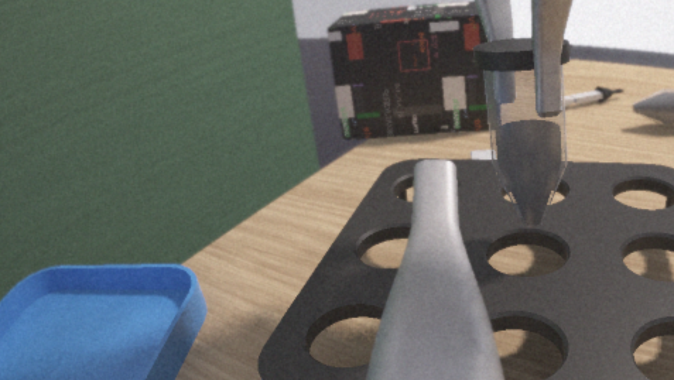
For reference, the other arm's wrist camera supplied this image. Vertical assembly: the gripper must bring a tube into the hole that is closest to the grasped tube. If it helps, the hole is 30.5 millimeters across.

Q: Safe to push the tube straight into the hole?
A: Not yet. Swing the tube's upper end 3 deg to the right and 4 deg nearer to the camera, pivoting on its leading end. Move the tube 2.2 mm to the left and 7.2 mm nearer to the camera. Then guide it straight in.
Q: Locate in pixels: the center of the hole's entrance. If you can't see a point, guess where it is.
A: [526, 250]
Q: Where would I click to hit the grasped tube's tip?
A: [533, 223]
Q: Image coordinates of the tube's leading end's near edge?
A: [533, 228]
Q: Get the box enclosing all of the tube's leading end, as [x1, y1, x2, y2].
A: [524, 219, 541, 228]
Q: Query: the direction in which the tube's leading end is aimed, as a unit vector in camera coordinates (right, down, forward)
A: [0.12, 0.91, 0.39]
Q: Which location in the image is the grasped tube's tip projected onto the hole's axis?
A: [527, 233]
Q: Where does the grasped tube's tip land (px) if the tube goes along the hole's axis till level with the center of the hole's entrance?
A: [532, 240]
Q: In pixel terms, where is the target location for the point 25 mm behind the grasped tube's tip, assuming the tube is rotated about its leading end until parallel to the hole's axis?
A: [533, 163]
